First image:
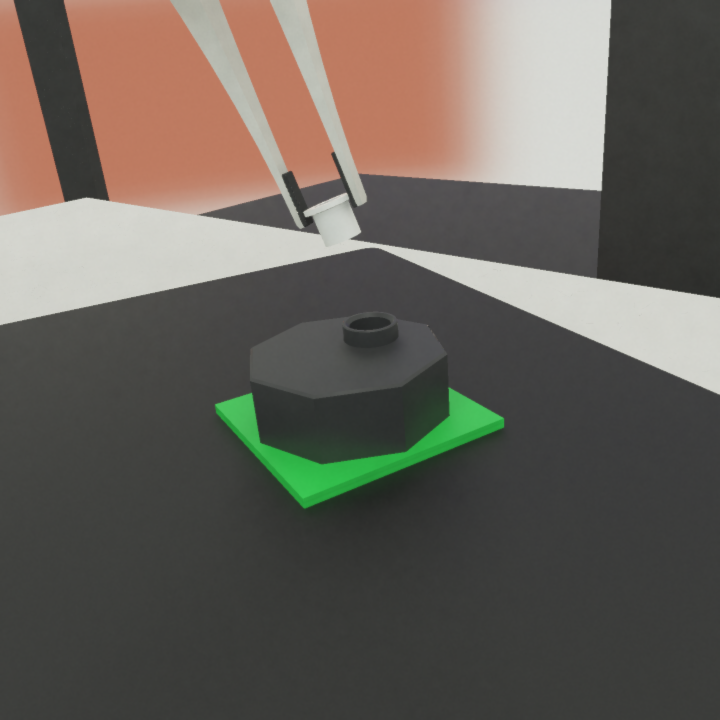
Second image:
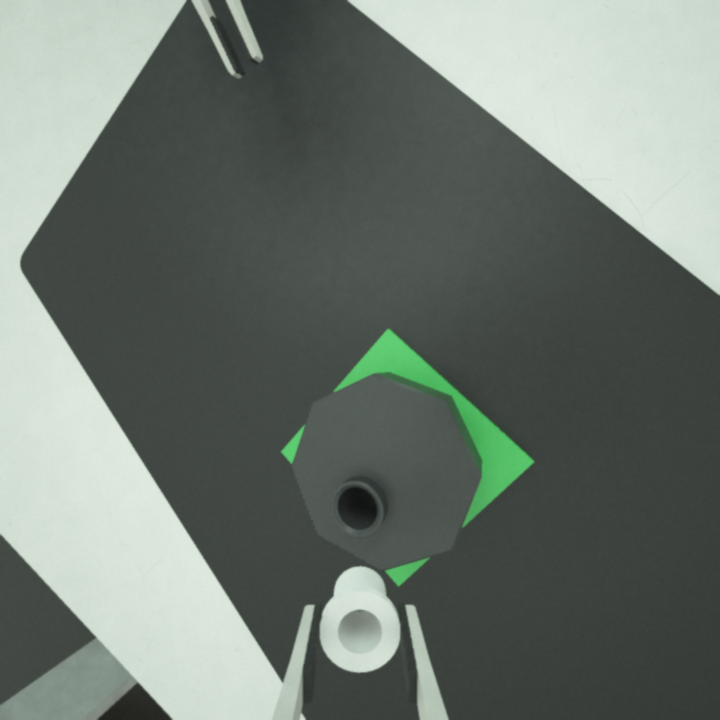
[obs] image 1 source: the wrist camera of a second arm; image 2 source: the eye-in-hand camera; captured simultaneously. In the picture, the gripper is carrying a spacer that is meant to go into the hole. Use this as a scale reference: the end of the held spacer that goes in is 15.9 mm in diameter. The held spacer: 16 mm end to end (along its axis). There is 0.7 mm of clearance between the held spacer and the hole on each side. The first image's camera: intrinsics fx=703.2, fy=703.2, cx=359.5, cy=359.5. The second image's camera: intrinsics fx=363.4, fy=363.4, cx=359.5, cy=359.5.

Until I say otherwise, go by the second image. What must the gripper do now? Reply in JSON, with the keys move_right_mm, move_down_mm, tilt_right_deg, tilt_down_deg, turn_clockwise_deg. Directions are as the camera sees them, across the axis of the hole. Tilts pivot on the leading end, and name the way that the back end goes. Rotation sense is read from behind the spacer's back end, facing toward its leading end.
{"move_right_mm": -12.3, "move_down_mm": -12.2, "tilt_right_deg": -19, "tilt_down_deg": -1, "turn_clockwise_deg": 0}
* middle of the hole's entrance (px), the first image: (369, 321)
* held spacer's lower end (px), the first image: (343, 239)
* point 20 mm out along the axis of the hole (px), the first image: (365, 274)
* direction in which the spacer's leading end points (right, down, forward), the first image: [0.38, 0.88, 0.27]
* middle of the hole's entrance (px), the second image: (355, 509)
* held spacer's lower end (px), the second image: (360, 592)
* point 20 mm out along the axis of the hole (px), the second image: (336, 531)
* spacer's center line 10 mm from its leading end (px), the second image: (360, 614)
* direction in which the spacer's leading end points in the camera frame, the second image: [0.00, 0.00, 1.00]
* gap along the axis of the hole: 31.1 mm
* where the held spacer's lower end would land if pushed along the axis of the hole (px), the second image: (385, 545)
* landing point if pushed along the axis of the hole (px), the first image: (350, 310)
